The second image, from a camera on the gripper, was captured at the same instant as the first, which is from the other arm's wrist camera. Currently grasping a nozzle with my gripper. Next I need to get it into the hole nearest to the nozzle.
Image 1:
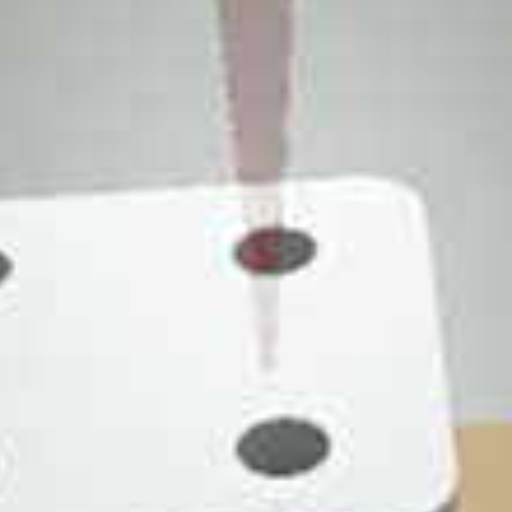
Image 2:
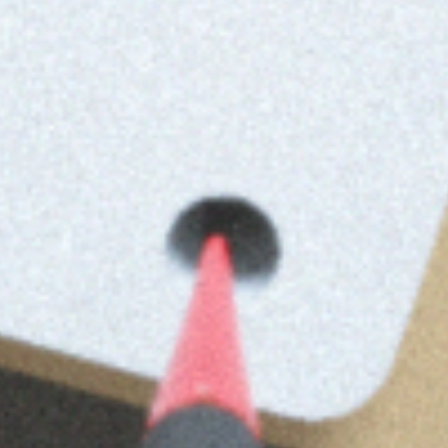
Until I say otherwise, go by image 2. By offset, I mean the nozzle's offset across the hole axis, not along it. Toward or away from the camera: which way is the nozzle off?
Toward the camera

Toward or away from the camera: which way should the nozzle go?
Away from the camera

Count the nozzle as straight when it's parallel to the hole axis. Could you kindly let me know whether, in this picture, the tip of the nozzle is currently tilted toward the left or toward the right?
The tip is tilted toward the left.

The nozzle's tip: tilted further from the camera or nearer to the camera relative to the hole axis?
further

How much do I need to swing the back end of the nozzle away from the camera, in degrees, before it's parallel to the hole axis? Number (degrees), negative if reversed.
+2.4

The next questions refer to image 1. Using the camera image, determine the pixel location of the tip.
(268,367)

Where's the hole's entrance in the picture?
(283,446)

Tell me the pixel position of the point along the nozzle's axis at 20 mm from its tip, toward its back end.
(261,181)

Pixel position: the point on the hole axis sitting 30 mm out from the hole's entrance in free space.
(262,179)

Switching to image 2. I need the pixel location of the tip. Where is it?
(215,247)

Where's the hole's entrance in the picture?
(222,251)

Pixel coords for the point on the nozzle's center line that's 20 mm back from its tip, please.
(210,323)

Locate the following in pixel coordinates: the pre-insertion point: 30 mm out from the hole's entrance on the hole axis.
(197,381)

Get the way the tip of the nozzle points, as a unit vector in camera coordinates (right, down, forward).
[0.08, -0.44, 0.89]

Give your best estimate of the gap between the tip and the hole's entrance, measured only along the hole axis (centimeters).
0.7

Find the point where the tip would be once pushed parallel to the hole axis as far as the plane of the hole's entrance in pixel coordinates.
(221,218)

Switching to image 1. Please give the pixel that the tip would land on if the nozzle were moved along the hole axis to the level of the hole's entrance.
(273,430)
